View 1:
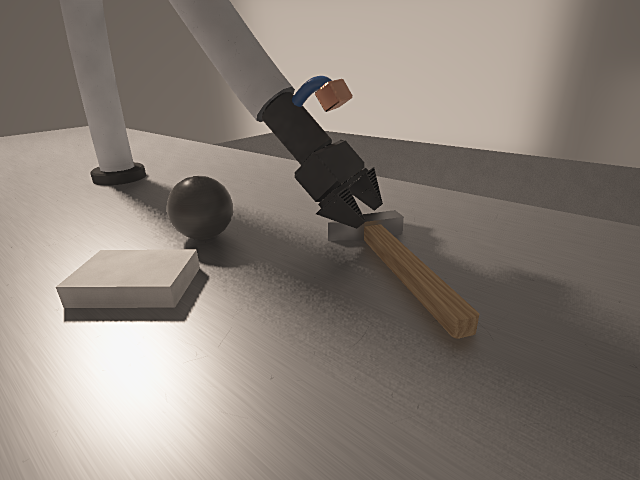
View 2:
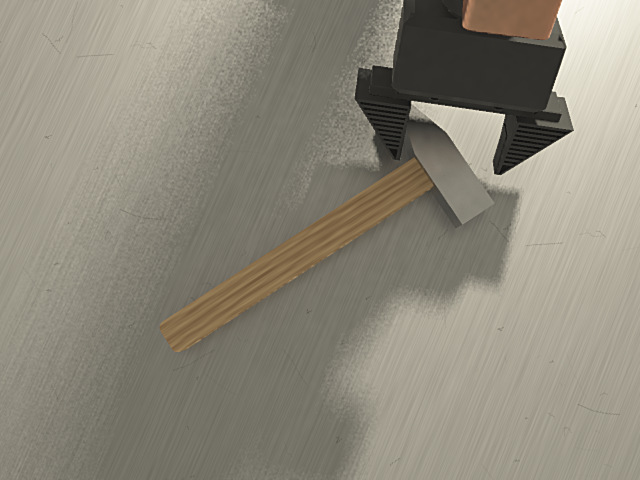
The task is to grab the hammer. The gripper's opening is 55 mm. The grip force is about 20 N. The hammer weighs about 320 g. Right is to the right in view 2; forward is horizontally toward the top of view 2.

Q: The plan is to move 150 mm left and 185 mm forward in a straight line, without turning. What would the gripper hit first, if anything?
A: The ball
